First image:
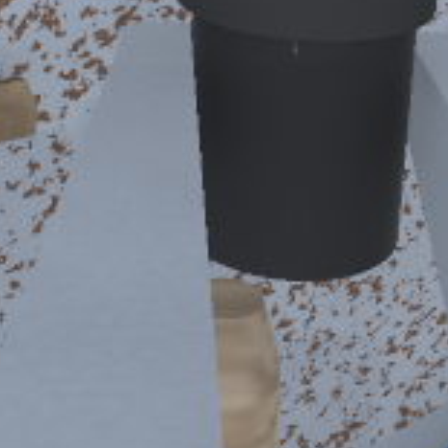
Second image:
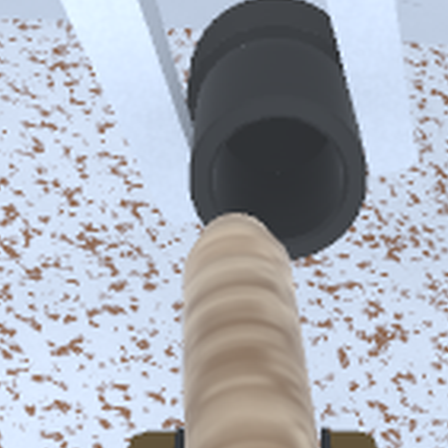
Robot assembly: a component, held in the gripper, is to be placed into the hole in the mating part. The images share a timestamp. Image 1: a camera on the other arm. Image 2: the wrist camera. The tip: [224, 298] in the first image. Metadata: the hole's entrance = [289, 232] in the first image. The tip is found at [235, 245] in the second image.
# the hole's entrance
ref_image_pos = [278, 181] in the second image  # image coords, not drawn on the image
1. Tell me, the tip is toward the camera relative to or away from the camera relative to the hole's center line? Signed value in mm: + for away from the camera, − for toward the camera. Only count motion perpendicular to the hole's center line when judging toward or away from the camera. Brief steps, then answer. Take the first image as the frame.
The first image: tip at [224, 298], hole at [289, 232]
The second image: tip at [235, 245], hole at [278, 181]
Let g be the gap along the axis, d the offset away from the first image's camera, and s the offset to the right in the first image
s ≈ -5.7 mm
In the first image it looks 6.7 mm out along the axis: 0.9 g - 0.44 d - 0.01 s = 6.7
In the second image it looks 6.6 mm out along the axis: 0.37 g + 0.89 d - 0.28 s = 6.6
Solving: g = 8.4 mm, d = 2.1 mm
=> 2.1
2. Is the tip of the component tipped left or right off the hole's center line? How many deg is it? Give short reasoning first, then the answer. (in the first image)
Tip at [224, 298]
10 mm back along its center line: [222, 387]
If it were straight, that would be at [219, 389]
The difference has a component of 3.4 px right
At about 10.27 px/mm, that's 3.4 / 10.27 = 0.3 mm
Its rear end leans asin(0.3 / 10) = 2° that way, so its tip points left
=> Left, 2°
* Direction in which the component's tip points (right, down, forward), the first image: [-0.01, -0.95, -0.33]
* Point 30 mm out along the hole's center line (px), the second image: [282, 302]
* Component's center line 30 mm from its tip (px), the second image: [247, 396]
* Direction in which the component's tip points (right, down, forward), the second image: [-0.05, -0.43, 0.90]
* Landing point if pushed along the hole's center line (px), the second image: [236, 215]
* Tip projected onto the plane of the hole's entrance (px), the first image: [228, 218]
